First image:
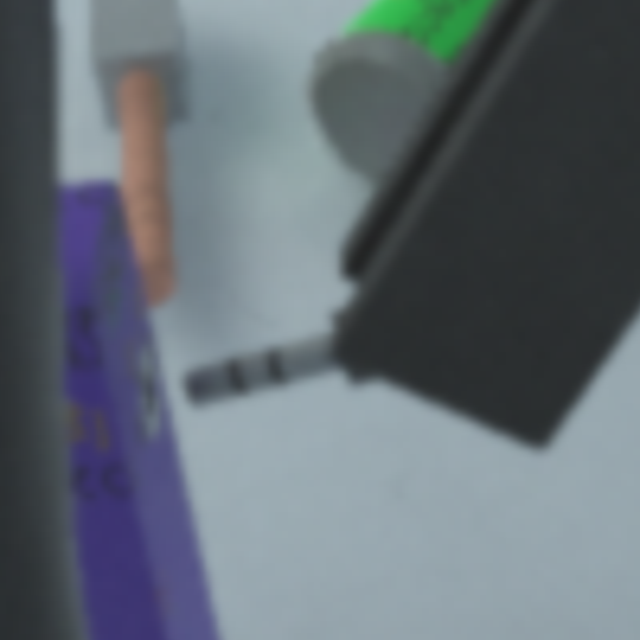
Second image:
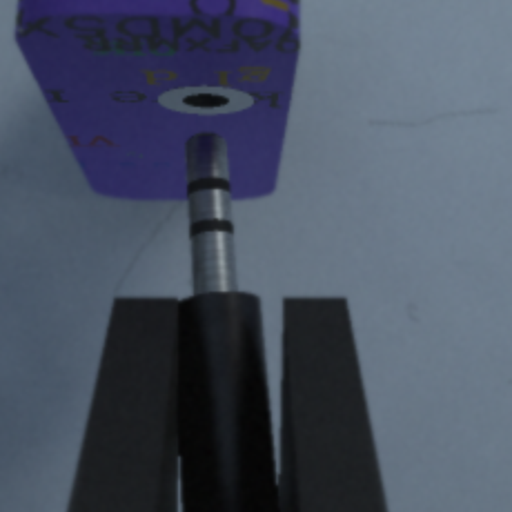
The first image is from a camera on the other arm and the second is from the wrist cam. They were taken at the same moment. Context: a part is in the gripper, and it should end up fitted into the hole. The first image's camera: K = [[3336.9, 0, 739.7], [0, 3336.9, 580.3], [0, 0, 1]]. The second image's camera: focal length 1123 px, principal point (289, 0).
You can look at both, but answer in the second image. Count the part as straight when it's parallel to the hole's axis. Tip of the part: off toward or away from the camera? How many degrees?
Away, 9°
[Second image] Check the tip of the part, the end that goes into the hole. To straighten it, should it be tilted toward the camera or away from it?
Toward the camera
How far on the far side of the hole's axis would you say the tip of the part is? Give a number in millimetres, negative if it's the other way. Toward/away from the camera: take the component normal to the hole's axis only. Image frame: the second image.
0.0
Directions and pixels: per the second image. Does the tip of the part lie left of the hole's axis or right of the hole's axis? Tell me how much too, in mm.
0.0 mm
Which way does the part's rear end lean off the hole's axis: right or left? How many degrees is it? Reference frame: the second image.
Right, 5°
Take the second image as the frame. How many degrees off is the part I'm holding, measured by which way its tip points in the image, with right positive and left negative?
-5°
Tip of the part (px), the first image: (186, 390)
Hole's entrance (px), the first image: (149, 393)
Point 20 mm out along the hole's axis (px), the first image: (378, 374)
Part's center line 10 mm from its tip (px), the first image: (297, 361)
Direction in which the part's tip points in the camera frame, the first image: [-0.97, 0.25, 0.04]
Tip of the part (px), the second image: (205, 138)
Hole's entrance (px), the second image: (205, 100)
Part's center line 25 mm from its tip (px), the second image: (226, 455)
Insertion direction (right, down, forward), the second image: [-0.01, -0.93, 0.38]
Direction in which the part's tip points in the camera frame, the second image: [-0.10, -0.86, 0.51]
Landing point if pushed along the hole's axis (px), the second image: (205, 100)
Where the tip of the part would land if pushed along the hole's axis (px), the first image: (149, 393)
